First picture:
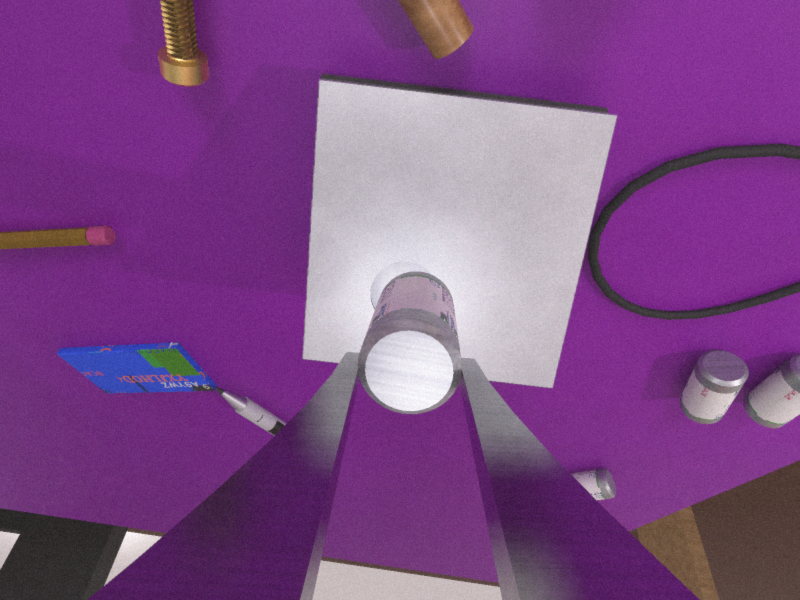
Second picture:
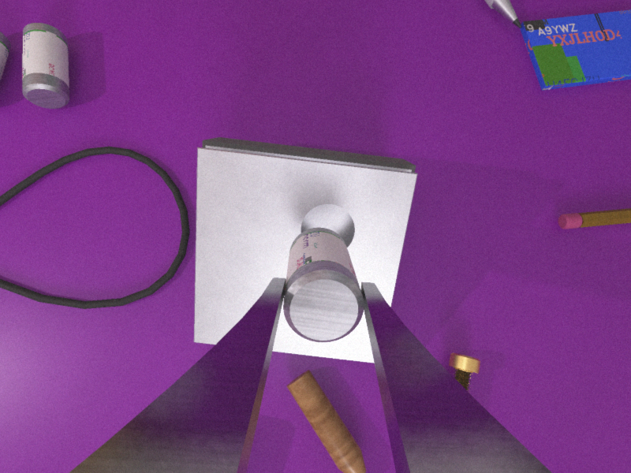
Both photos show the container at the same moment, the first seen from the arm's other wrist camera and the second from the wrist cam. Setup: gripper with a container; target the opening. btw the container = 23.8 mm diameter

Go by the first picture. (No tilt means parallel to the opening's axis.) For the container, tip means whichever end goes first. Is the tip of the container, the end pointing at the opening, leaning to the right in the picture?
Yes

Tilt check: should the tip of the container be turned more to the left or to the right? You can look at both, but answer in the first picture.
left

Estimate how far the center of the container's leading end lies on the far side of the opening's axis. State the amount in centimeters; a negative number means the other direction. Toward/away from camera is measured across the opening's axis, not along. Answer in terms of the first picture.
-0.32

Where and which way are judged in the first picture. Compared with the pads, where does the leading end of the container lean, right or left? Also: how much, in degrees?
Right, 3°

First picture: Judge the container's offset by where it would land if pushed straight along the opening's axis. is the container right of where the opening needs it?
yes

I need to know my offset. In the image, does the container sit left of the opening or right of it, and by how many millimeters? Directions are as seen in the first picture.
Right of it, 4.1 mm

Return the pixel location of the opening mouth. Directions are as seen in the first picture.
(404, 294)

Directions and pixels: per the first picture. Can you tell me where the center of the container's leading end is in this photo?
(416, 306)

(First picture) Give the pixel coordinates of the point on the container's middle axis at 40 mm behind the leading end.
(410, 357)

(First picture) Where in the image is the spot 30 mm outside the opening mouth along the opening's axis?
(403, 322)

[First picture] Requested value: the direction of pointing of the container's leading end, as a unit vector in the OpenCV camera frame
[0.08, -0.30, 0.95]

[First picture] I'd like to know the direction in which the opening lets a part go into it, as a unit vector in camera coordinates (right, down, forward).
[0.03, -0.30, 0.95]

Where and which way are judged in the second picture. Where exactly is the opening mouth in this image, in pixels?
(327, 230)

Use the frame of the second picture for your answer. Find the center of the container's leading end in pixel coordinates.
(318, 254)

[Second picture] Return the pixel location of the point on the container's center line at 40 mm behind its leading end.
(322, 298)

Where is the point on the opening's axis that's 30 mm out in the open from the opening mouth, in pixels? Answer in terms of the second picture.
(328, 252)

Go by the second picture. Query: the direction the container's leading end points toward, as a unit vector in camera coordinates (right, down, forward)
[-0.02, -0.31, 0.95]

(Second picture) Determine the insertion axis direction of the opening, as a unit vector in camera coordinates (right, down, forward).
[0.03, -0.31, 0.95]

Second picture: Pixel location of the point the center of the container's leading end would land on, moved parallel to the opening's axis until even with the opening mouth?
(319, 236)

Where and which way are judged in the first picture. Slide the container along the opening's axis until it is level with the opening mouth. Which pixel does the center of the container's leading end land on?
(415, 286)

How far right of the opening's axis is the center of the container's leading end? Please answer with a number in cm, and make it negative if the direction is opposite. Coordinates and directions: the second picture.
-0.41

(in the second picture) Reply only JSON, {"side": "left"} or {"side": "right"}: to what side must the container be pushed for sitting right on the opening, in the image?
{"side": "right"}
